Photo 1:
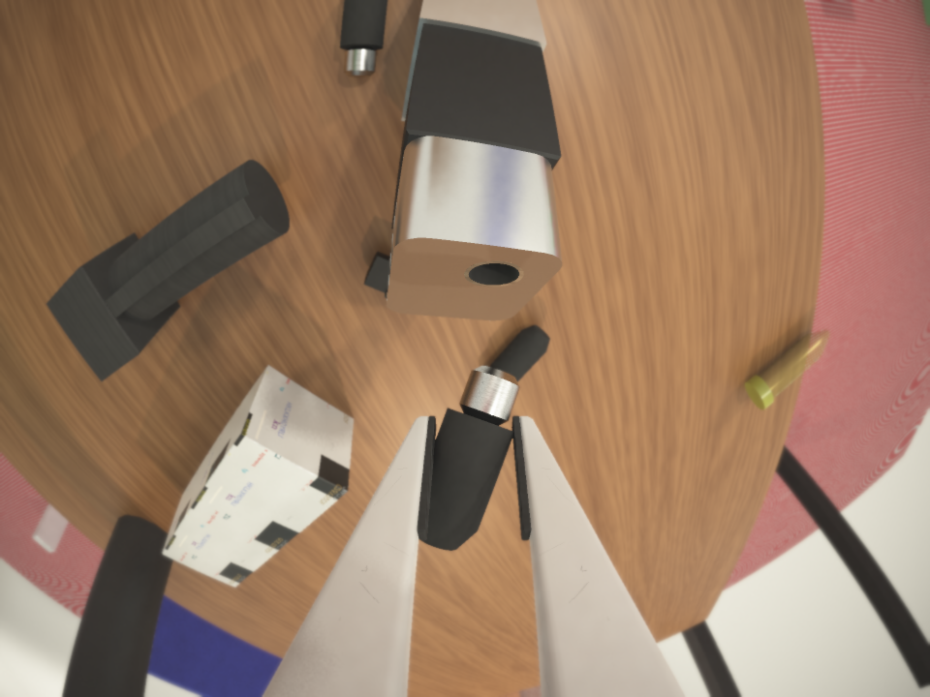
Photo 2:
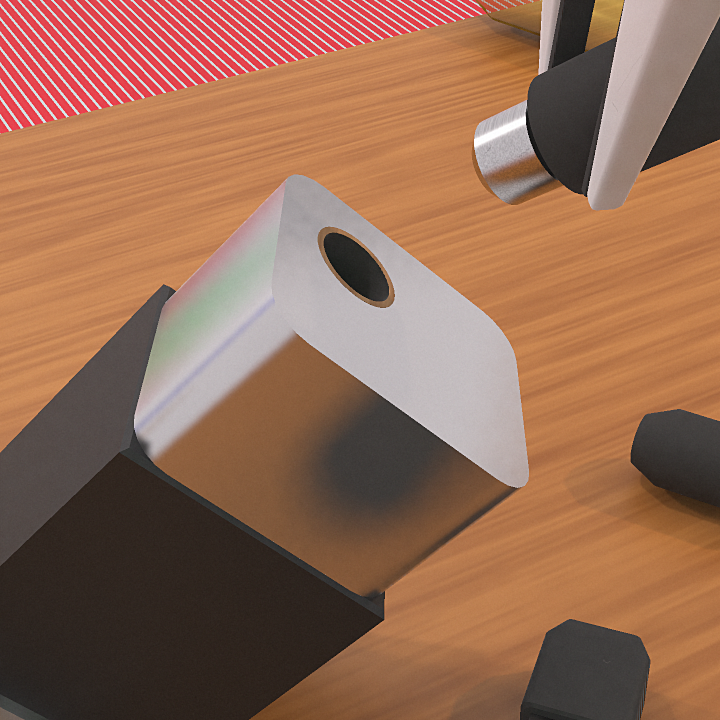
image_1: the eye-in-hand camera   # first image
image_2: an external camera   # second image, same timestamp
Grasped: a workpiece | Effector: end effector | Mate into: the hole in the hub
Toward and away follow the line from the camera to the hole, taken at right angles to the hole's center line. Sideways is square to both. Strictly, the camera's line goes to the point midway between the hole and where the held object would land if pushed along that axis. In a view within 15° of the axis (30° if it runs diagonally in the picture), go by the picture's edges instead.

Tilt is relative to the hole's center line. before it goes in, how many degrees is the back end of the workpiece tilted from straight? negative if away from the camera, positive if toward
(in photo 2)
+13°

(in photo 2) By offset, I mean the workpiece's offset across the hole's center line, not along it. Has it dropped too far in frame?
Yes

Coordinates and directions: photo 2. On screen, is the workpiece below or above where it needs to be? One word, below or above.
below

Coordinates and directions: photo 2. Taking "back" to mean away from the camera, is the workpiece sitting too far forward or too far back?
too far back

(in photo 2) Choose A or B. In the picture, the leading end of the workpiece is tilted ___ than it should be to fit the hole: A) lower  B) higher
B

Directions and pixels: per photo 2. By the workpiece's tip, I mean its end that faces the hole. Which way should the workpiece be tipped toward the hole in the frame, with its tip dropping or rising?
dropping

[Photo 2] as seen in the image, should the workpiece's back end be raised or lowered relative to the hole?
it should be raised.
